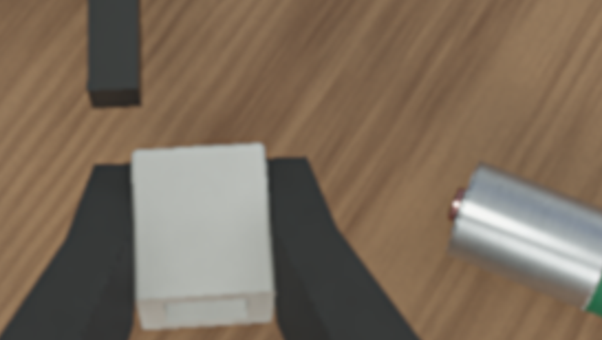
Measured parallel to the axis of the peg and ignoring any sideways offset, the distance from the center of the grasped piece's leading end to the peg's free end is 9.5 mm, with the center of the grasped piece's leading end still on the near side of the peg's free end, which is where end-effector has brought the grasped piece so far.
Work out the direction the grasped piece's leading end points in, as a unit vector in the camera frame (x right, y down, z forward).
[-0.06, -0.89, 0.46]
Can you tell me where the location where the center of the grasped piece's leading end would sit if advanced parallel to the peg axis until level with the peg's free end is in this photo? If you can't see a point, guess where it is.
(197, 104)
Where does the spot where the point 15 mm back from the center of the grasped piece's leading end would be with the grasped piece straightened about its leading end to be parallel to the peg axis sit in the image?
(202, 274)
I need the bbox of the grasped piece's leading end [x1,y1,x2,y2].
[131, 142, 263, 190]
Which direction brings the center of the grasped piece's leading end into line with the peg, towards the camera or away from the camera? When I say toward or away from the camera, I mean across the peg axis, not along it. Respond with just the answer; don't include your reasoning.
towards
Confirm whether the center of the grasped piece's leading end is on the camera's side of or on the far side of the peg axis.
far side
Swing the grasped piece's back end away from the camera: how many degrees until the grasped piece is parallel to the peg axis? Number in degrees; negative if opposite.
-0.3
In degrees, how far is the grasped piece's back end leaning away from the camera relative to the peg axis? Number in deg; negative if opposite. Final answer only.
0.3
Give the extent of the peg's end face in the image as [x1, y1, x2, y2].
[86, 88, 142, 109]
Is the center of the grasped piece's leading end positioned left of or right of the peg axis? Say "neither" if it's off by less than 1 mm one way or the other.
right
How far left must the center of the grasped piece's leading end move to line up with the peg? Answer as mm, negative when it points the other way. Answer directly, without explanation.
11.6
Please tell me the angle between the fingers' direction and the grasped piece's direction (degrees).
47.5°
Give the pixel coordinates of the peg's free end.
(114, 98)
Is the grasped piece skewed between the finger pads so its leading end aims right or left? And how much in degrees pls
left, 1.2°
